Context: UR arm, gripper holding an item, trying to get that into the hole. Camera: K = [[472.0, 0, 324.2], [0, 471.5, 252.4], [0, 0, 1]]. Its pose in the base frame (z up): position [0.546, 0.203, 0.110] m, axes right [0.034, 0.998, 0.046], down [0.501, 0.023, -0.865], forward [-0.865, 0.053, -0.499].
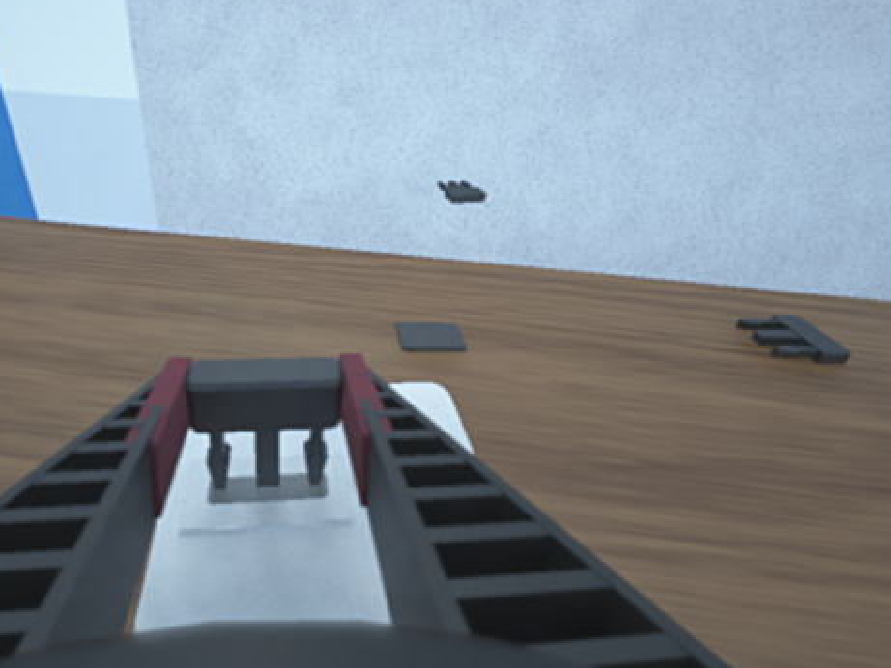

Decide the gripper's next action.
It's lined up and straight, so push it straight in.

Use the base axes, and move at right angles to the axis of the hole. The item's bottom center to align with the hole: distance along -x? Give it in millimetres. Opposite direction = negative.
0

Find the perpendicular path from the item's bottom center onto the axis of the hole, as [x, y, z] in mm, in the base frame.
[0.0, 0.0, 0.0]

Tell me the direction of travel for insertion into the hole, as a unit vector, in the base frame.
[0.00, 0.00, -1.00]

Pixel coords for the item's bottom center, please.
(268, 477)

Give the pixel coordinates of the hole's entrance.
(268, 487)

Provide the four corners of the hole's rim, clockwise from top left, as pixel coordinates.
(209, 477), (326, 472), (329, 498), (205, 504)

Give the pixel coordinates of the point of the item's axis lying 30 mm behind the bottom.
(266, 387)

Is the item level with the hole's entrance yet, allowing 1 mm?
No

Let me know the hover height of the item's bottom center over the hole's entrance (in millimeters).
4 mm

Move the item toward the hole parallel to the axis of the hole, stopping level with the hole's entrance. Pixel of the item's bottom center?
(268, 487)

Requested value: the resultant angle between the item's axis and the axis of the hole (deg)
0°
